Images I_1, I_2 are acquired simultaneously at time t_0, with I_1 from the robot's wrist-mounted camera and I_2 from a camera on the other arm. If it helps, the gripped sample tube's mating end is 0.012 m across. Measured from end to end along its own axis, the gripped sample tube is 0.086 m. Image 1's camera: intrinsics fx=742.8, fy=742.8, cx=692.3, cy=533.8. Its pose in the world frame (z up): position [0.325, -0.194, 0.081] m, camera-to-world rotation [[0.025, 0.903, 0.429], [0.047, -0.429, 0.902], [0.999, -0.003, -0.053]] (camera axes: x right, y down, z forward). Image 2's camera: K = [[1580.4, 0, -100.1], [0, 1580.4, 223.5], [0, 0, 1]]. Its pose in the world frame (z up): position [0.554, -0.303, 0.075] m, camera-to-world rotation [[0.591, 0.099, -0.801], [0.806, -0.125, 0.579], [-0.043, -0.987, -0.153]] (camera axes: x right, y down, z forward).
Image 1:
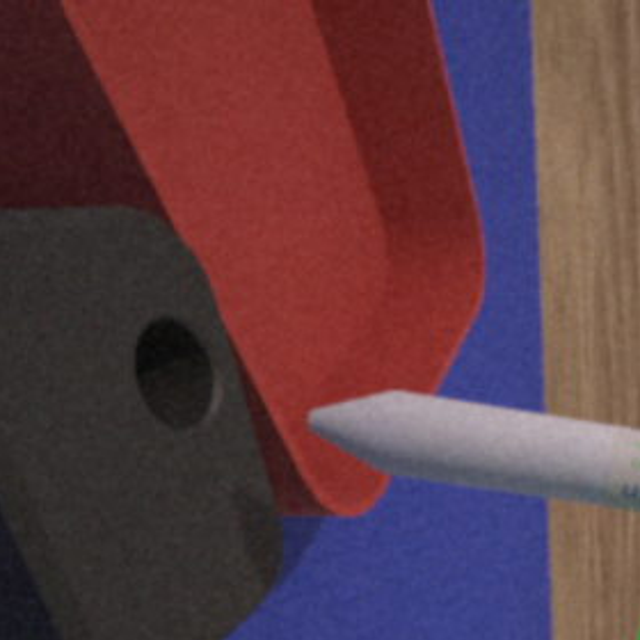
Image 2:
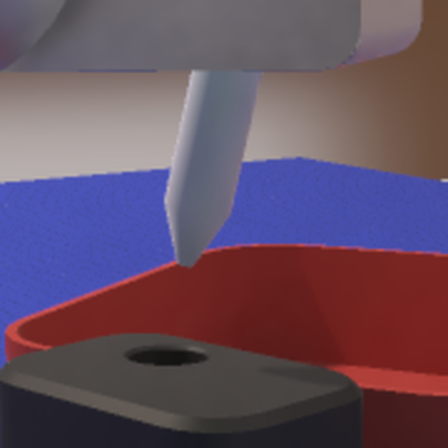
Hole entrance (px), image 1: (181, 375)
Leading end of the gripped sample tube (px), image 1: (312, 420)
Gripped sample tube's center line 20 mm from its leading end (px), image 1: (456, 442)
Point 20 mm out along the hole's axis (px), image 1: (318, 373)
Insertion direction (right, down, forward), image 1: [-1.00, 0.00, 0.05]
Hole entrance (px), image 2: (168, 354)
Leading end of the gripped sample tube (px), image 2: (184, 264)
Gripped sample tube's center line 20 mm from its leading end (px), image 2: (207, 158)
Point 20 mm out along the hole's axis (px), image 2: (166, 250)
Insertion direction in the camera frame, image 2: [0.04, 0.99, 0.15]
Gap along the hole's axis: 18.3 mm
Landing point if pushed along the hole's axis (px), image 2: (186, 362)
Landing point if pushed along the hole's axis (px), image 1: (187, 421)

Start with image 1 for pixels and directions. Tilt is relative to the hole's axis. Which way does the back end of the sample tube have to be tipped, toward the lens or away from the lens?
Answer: Toward the lens

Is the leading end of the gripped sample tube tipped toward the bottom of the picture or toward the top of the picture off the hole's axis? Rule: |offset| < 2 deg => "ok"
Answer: Up

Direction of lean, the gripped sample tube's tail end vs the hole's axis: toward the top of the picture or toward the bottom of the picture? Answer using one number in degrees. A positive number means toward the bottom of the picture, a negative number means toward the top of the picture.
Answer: 10.1
